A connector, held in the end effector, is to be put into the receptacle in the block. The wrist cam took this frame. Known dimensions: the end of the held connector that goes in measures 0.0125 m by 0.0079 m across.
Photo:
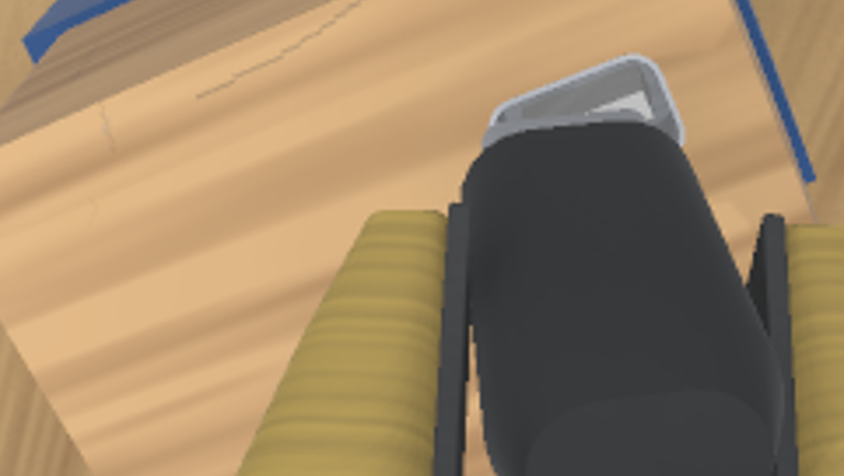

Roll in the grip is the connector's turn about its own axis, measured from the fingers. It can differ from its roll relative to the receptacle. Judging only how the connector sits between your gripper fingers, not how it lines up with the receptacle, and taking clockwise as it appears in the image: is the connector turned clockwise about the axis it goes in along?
No

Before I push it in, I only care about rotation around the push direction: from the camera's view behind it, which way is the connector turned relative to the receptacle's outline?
Clockwise

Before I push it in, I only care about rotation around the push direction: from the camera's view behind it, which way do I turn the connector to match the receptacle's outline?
Counterclockwise

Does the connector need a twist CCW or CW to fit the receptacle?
It needs an 18° twist CCW.

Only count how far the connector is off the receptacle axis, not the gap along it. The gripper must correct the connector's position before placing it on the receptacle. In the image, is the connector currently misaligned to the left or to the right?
To the left

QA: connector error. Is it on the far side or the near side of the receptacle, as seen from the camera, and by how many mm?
Far side, 1.3 mm

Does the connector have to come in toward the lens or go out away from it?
in

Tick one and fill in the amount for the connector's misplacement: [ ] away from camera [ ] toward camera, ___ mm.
Away from camera, 1.3 mm

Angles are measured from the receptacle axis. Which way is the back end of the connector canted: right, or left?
It's canted right.
